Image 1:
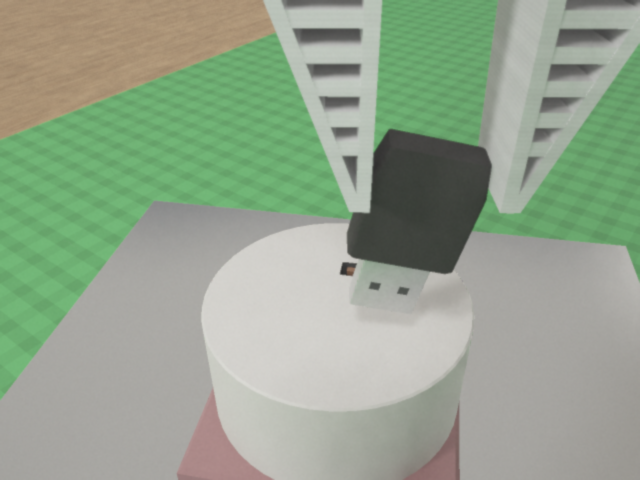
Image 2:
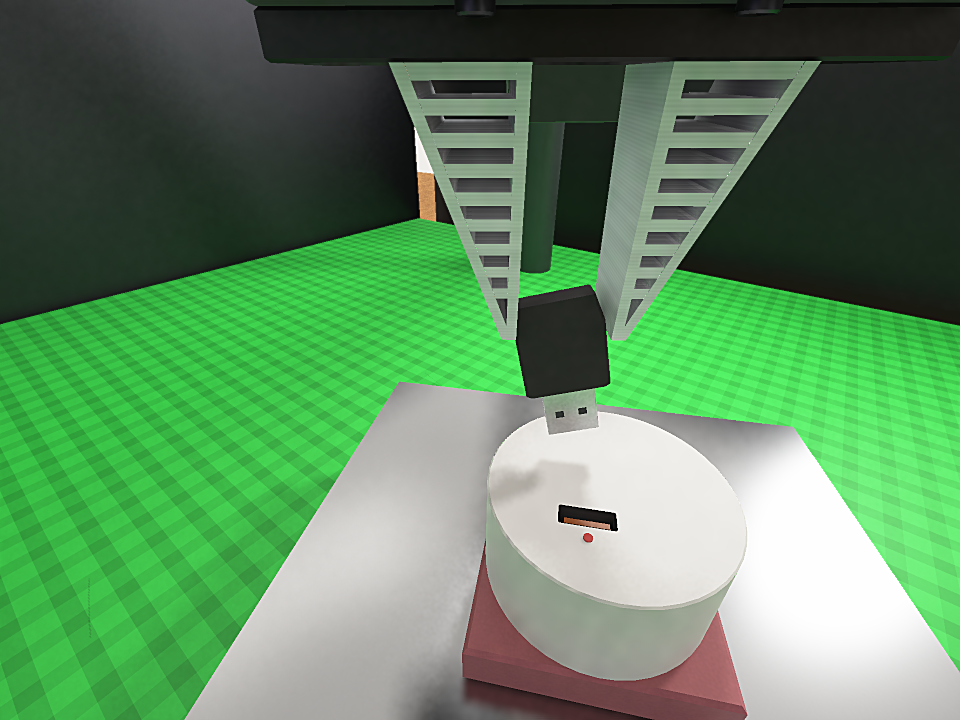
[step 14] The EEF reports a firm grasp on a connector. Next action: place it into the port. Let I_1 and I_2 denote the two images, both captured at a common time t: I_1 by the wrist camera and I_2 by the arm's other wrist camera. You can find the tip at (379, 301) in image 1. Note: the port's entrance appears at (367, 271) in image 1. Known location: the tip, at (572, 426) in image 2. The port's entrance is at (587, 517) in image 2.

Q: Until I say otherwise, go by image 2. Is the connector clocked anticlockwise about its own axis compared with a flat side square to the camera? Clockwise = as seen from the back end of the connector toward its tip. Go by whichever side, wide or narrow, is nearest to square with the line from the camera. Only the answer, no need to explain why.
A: yes
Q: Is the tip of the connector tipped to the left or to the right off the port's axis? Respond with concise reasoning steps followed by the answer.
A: Tip at (572, 426)
30 mm back along its center line: (556, 313)
If it were straight, that would be at (589, 313)
The difference has a component of 32.3 px to the left
At about 4.86 px/mm, that's 32.3 / 4.86 = 6.6 mm
Its back end leans asin(6.6 / 30) = 13° that way, so its tip points to the right
Answer: right
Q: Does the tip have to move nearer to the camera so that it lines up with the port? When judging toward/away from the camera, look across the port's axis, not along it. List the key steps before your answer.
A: Image 2: tip at (572, 426), port at (587, 517)
Image 1: tip at (379, 301), port at (367, 271)
Let g be the gap along the axis, d the offset away from image 2's camera, and s the offset to the right in image 2
s ≈ -6.7 mm
In image 2 it looks 19.5 mm out along the axis: 0.65 g + 0.75 d + 0.04 s = 19.5
In image 1 it looks -5.6 mm out along the axis: 0.77 g - 0.62 d + 0.14 s = -5.6
Solving: g = 8.9 mm, d = 18.6 mm
Answer: yes
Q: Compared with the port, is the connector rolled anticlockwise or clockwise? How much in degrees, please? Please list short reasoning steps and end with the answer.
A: Across its tip, its midline runs from (547, 429) to (597, 422)
Matched to the port, that would run from (547, 427) to (597, 424)
So it's rolled about 10° anticlockwise
Answer: 10 degrees anticlockwise
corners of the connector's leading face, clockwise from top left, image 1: (348, 288), (409, 298), (411, 315), (349, 305)
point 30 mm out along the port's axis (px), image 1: (373, 151)
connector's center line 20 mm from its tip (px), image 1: (412, 218)
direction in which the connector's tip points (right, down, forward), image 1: [-0.21, 0.76, 0.62]
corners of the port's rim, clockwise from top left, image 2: (558, 504), (616, 512), (618, 531), (557, 522)
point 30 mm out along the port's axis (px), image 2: (610, 404)
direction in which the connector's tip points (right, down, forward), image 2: [0.21, 0.86, 0.46]
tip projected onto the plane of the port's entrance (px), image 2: (568, 453)
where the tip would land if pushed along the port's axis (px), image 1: (377, 334)
